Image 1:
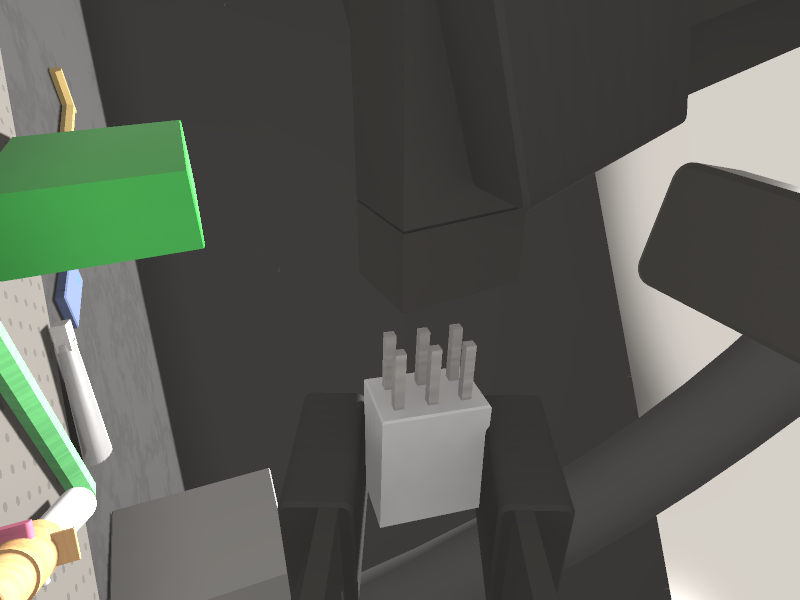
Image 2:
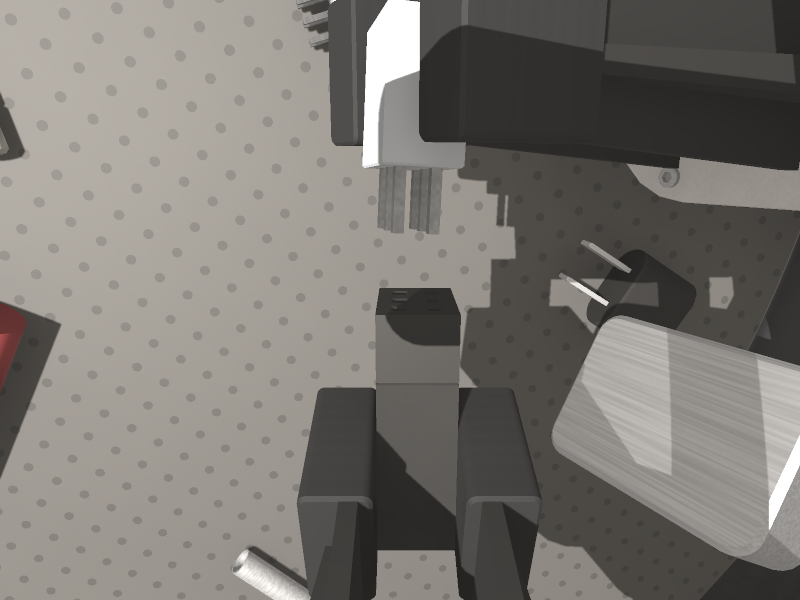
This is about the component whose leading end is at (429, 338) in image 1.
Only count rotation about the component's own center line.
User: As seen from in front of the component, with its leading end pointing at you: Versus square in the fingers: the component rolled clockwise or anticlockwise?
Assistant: anticlockwise
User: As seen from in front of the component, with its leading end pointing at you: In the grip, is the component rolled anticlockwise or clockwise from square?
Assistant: anticlockwise
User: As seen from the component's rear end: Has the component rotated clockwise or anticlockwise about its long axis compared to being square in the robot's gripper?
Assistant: clockwise
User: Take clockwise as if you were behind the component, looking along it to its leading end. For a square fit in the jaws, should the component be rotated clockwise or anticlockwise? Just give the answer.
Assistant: anticlockwise
